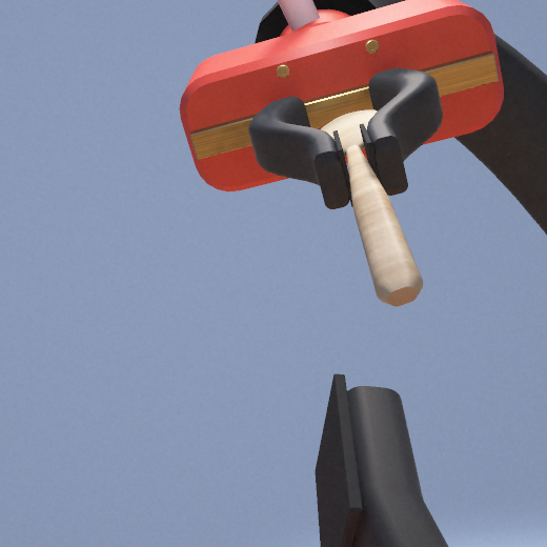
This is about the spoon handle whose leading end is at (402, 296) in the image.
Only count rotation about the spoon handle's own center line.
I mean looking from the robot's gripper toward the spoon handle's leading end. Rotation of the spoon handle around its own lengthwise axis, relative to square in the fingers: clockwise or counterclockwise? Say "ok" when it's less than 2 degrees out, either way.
Clockwise
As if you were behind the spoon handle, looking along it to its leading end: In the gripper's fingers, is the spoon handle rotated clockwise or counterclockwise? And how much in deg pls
Clockwise, 9.2 degrees
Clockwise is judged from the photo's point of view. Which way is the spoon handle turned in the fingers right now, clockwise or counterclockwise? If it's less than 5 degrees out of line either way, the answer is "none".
Counterclockwise
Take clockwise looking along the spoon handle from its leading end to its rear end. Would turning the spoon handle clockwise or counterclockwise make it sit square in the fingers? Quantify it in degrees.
Clockwise, 9.2 degrees
